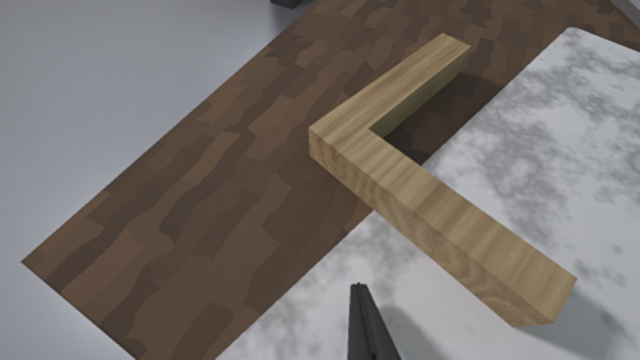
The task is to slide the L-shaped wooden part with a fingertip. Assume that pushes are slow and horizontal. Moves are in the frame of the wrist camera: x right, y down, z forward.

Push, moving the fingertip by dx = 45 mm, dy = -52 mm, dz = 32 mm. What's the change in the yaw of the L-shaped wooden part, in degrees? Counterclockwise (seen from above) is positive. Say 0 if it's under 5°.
8

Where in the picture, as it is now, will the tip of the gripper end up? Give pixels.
(421, 190)

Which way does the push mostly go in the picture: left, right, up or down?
up

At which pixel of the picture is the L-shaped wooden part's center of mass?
(409, 143)

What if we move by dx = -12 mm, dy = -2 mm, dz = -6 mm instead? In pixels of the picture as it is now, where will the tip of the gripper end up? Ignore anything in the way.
(335, 291)

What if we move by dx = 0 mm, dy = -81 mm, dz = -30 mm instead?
(367, 126)
